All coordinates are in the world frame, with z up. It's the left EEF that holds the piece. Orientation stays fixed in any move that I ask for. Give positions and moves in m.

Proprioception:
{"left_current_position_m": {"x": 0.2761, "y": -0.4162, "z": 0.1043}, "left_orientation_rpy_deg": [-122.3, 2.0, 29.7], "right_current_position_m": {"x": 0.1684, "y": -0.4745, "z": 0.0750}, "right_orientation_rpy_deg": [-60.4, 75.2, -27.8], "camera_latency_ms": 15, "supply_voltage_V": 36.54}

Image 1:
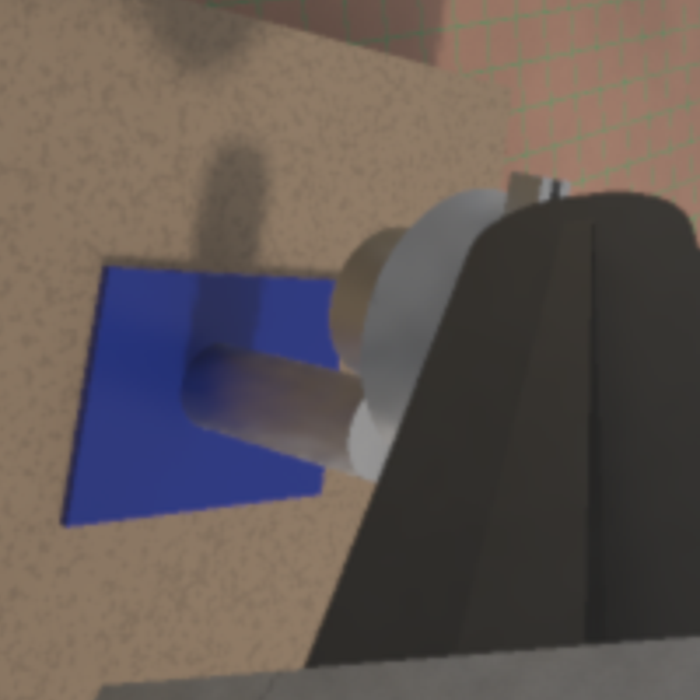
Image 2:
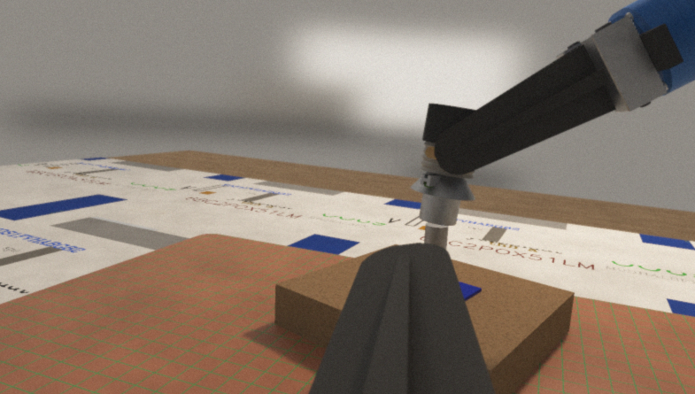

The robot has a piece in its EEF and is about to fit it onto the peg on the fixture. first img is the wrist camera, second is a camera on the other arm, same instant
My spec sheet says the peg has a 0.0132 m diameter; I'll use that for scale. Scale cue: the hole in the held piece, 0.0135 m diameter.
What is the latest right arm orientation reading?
[-60.4, 75.2, -27.8]
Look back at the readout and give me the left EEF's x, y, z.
{"x": 0.2761, "y": -0.4162, "z": 0.1043}
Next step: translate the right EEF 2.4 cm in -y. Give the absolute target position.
{"x": 0.1684, "y": -0.4985, "z": 0.0750}
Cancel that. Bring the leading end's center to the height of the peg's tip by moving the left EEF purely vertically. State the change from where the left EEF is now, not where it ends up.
{"x": 0.0000, "y": 0.0000, "z": -0.0074}
